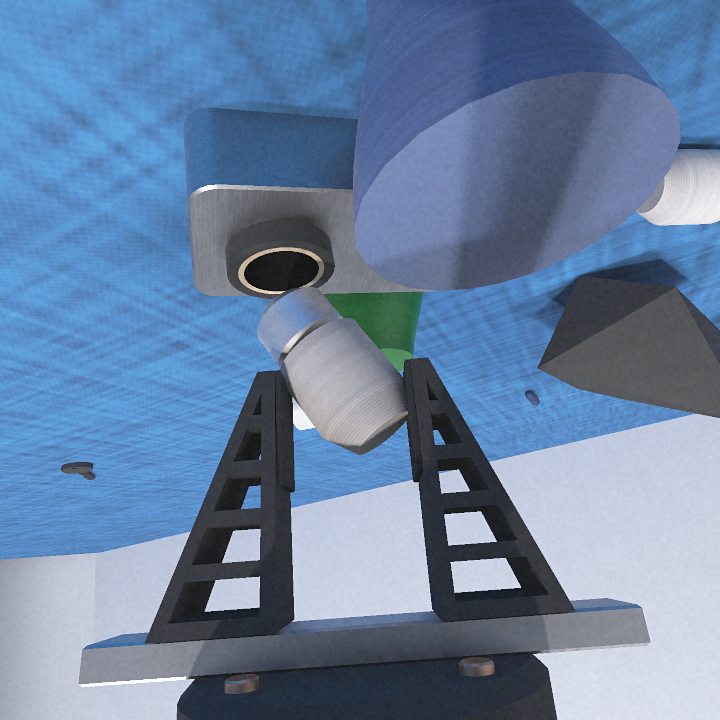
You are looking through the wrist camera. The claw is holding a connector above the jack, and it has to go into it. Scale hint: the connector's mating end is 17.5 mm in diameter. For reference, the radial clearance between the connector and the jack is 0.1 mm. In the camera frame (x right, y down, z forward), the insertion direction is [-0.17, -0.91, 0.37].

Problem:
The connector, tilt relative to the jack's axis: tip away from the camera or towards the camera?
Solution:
away

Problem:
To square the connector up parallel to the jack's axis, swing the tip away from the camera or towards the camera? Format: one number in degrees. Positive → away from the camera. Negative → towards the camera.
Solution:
-6

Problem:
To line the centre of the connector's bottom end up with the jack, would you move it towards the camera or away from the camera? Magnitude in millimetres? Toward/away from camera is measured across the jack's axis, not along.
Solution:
1.9 mm away

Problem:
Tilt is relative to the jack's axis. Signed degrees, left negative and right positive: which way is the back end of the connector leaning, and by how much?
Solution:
+27°

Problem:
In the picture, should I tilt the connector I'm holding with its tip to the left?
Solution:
No
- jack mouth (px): (281, 272)
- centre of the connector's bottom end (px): (284, 308)
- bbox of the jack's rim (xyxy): [244, 250, 318, 291]
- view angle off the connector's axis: 60°
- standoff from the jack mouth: 10.7 mm
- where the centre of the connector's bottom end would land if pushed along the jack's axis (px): (279, 268)
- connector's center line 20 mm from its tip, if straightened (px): (295, 390)
